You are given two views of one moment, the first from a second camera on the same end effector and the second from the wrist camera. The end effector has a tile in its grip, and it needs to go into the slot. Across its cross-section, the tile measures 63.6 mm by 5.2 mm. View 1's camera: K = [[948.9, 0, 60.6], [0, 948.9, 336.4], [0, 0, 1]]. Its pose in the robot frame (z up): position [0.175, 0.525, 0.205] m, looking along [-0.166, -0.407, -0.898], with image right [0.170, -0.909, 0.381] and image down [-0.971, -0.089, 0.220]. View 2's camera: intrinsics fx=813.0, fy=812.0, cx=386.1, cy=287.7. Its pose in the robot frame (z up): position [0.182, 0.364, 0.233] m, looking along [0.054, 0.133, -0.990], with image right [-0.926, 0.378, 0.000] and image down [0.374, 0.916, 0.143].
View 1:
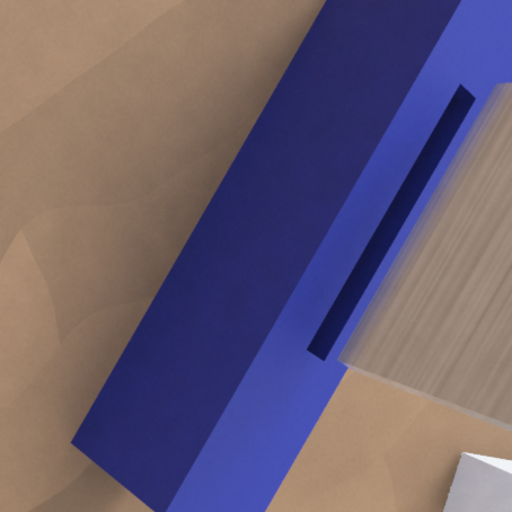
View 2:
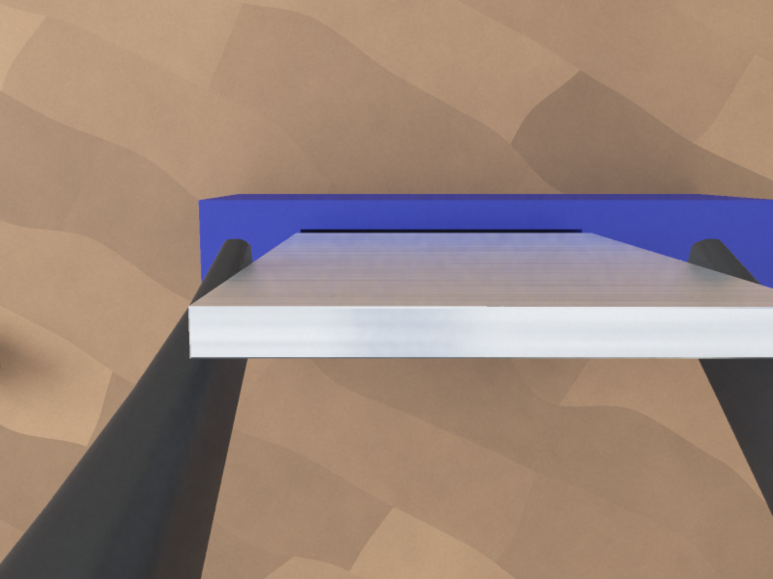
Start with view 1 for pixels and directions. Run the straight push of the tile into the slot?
Yes. It's lined up and straight, so push it straight in.
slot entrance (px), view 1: (391, 223)
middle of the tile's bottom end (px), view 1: (424, 228)
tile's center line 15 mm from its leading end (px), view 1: (482, 237)
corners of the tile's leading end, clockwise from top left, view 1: (495, 83), (510, 98), (353, 371), (336, 359)
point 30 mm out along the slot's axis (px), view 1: (506, 242)
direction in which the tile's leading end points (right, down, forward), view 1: [-0.38, -0.22, 0.90]
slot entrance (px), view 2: (441, 241)
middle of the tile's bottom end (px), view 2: (443, 244)
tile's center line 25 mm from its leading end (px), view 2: (452, 257)
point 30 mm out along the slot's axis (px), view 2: (451, 254)
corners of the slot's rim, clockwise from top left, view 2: (300, 229), (582, 229), (581, 253), (300, 253)
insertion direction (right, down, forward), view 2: [0.00, -0.14, 0.99]
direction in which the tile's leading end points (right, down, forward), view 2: [0.00, -0.14, 0.99]
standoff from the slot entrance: 9.2 mm
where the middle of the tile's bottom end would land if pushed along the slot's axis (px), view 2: (440, 241)
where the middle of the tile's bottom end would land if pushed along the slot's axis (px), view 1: (392, 222)
